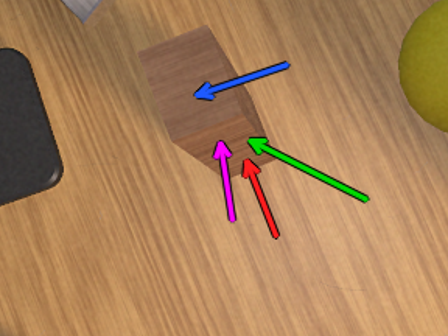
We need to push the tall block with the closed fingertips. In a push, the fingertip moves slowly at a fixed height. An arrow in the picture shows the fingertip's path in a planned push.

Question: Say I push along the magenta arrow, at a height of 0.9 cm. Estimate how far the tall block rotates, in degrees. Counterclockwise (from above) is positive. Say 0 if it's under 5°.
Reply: -32
